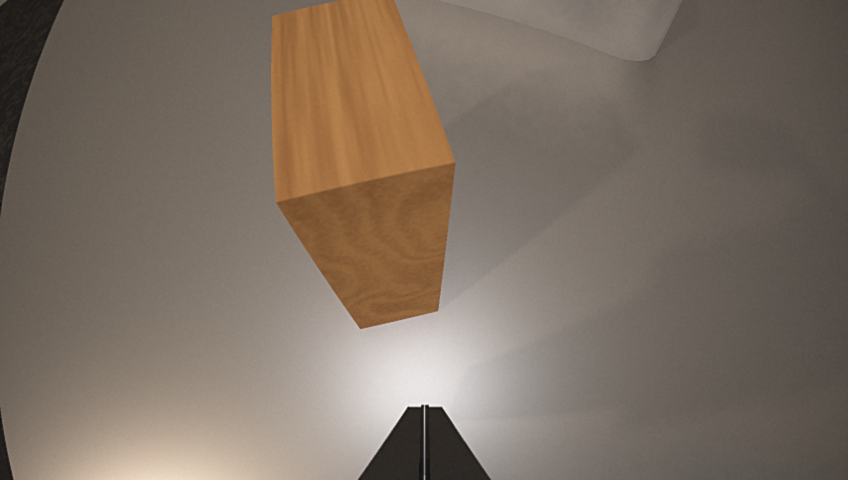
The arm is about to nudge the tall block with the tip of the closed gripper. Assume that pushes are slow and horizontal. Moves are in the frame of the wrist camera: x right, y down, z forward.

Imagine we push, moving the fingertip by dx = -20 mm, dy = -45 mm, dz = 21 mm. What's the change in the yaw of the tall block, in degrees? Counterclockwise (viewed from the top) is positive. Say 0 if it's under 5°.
-13

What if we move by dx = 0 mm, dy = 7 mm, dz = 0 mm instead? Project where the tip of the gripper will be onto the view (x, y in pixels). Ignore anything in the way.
(424, 442)

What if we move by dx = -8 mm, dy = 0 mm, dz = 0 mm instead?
(399, 425)

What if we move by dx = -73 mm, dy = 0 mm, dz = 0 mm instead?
(216, 409)
